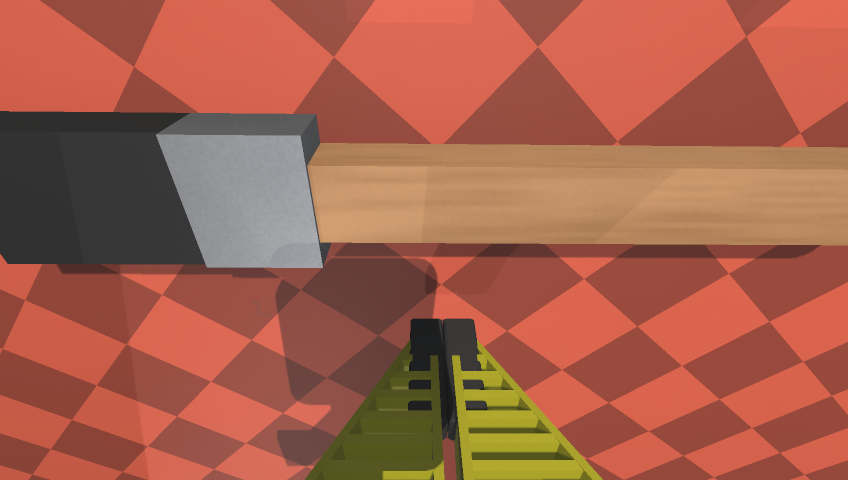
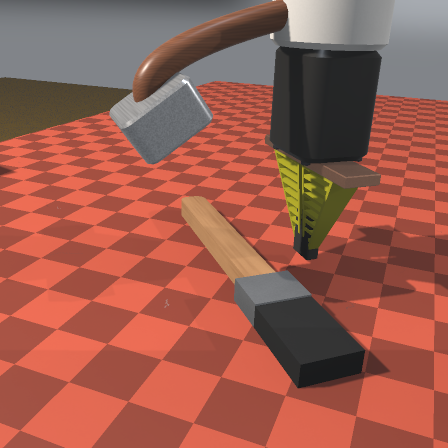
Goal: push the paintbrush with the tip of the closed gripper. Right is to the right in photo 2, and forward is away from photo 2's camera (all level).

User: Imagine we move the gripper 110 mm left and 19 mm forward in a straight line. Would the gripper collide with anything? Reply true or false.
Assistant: true
